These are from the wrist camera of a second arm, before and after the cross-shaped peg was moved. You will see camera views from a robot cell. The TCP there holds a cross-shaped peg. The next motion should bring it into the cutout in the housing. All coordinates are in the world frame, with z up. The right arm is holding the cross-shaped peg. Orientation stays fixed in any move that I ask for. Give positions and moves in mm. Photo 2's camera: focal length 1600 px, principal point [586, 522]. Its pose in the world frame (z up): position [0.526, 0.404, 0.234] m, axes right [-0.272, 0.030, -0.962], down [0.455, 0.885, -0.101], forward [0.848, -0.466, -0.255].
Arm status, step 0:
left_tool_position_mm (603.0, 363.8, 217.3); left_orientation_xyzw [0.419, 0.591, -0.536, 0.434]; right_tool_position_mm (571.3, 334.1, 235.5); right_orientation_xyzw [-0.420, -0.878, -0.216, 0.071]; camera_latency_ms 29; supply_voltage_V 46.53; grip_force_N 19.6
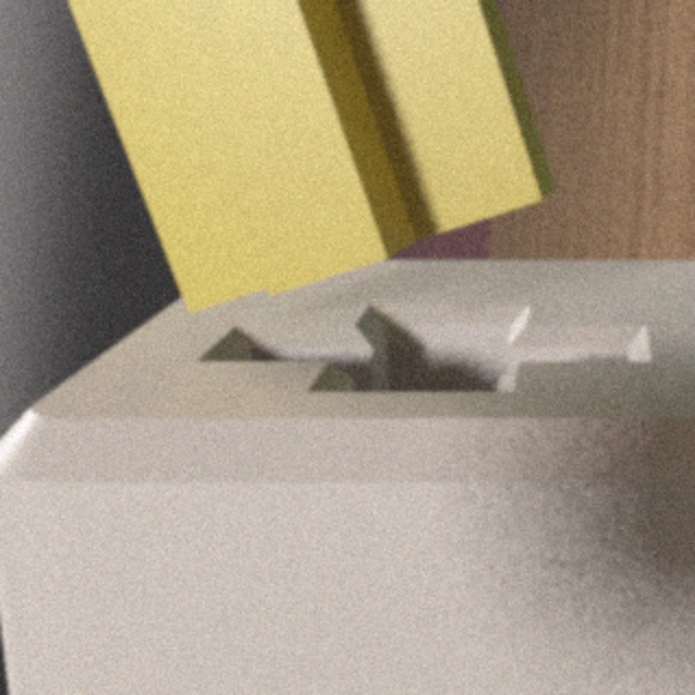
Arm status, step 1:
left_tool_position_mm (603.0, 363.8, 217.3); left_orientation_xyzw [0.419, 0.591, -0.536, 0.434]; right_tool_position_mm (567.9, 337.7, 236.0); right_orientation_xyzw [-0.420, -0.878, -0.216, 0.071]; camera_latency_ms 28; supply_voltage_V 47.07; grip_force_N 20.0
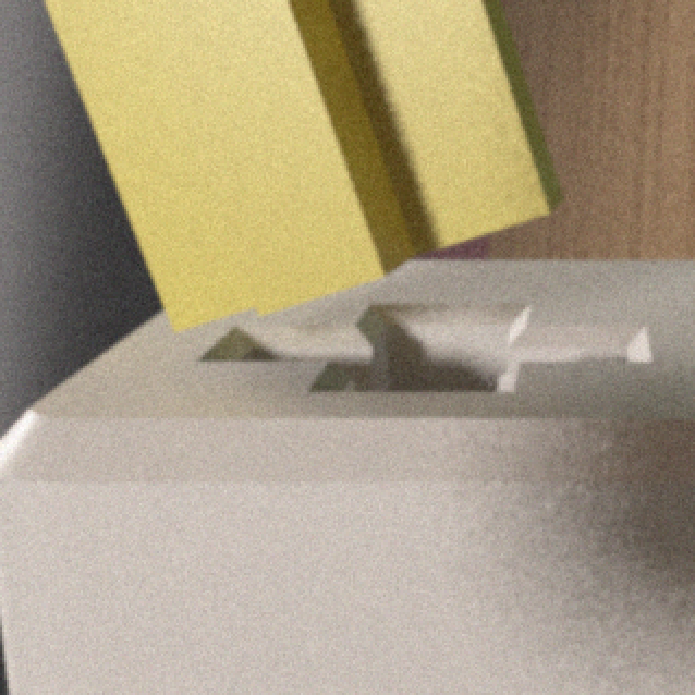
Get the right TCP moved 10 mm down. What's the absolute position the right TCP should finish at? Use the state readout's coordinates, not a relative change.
(567.9, 337.7, 226.0)
